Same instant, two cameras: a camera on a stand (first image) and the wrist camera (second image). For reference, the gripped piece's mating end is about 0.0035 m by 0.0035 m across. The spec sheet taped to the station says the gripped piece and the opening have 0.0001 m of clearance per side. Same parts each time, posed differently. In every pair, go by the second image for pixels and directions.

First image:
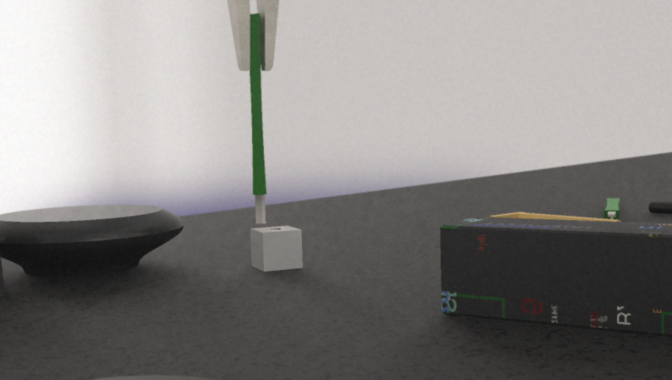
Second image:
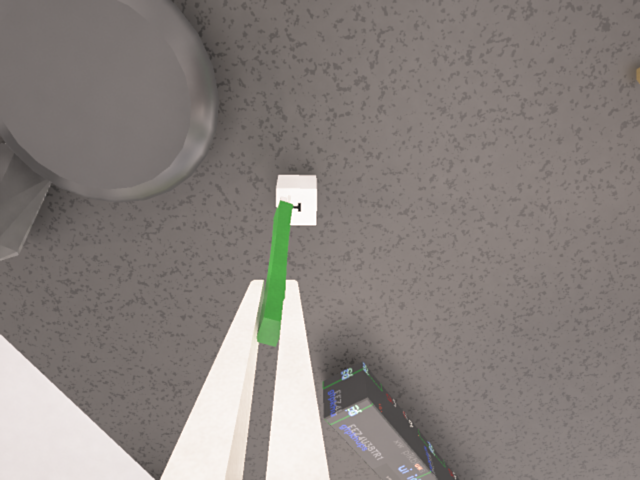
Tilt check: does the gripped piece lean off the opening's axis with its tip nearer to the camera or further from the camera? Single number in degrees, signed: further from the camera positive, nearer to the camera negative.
0

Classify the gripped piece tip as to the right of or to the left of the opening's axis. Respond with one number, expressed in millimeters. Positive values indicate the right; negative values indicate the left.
-4.5

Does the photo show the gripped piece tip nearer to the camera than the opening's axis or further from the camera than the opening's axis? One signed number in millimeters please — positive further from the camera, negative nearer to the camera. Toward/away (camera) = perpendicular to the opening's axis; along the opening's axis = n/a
-4.0

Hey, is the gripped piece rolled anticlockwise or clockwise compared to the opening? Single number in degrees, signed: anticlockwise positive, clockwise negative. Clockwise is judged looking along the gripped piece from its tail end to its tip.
-18
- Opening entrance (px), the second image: (296, 207)
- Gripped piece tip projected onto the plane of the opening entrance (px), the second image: (285, 196)

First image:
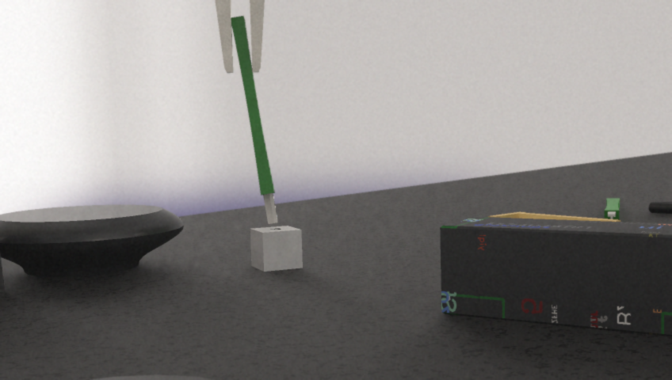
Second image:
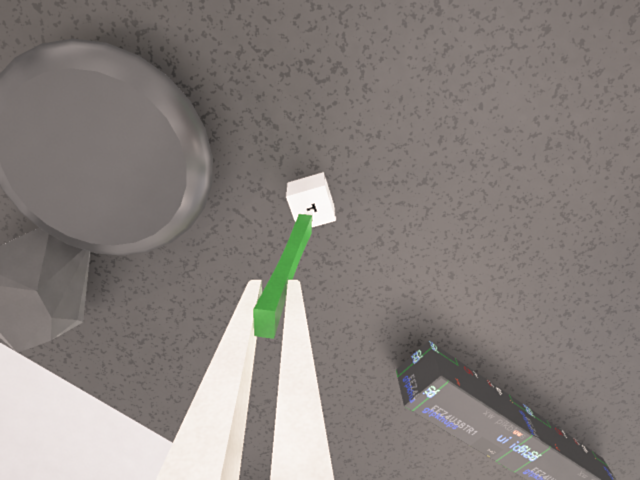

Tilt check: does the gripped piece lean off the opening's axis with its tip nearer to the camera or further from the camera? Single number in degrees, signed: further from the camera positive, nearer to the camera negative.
6

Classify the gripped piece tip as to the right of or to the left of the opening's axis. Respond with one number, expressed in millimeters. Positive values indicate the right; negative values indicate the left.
-0.8

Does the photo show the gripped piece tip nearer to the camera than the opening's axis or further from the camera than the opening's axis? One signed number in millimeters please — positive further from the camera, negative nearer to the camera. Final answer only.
1.0

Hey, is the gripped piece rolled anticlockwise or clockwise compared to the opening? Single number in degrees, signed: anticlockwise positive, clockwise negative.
-20
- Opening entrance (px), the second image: (311, 208)
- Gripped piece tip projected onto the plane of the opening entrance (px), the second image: (309, 211)

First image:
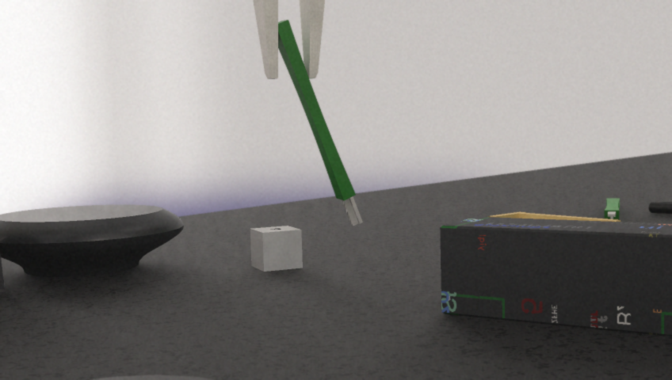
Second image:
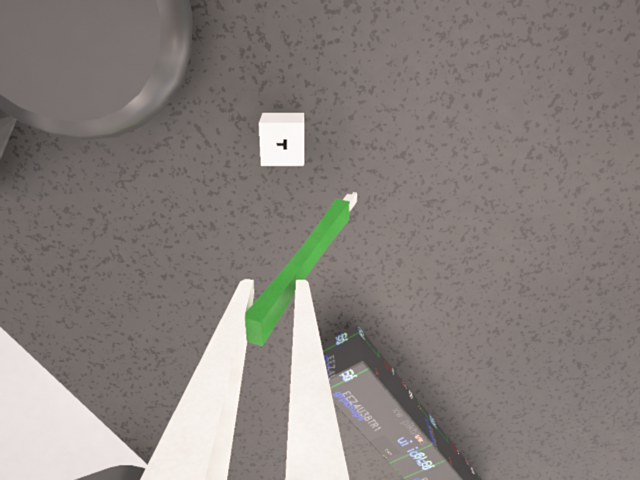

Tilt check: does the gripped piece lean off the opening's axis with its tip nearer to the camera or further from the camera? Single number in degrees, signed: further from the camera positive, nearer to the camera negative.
-2

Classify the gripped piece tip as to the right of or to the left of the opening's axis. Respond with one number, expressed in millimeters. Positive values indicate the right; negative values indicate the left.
23.4

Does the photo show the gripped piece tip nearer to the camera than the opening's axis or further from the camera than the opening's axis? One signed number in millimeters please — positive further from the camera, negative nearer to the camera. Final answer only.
19.3

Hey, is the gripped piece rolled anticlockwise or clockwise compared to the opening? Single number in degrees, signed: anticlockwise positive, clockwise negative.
0
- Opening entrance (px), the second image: (281, 144)
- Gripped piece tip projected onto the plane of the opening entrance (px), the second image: (351, 194)

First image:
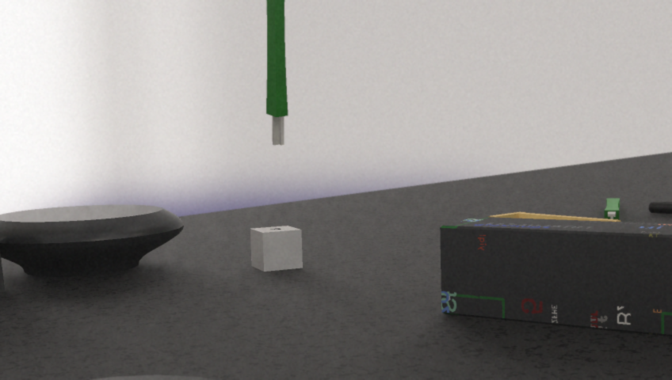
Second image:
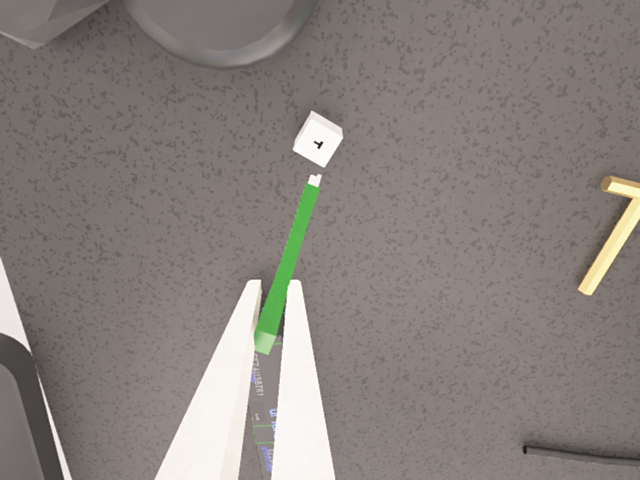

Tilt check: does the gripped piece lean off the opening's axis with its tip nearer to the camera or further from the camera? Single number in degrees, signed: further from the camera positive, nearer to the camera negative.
-9

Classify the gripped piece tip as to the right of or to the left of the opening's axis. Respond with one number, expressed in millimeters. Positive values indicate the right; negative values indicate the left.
-0.4

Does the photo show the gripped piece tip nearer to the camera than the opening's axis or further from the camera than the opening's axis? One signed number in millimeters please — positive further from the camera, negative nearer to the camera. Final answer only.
2.8
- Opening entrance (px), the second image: (317, 143)
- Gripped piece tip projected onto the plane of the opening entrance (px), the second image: (316, 150)
